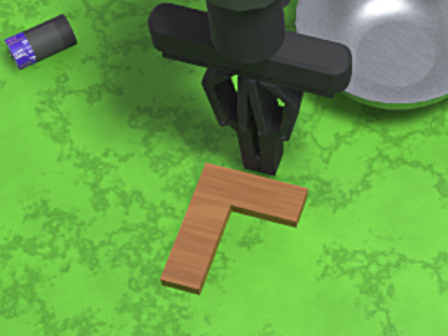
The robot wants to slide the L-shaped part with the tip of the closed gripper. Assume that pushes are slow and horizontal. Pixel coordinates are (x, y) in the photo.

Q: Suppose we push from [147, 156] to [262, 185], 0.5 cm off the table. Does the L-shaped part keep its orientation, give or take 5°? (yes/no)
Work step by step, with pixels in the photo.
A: In the photo, it goes mostly right.
The center of mass is at [225, 218].
The push's line passes above the center of mass.
Pushing right, above the center of mass, turns it clockwise.
Answer: no
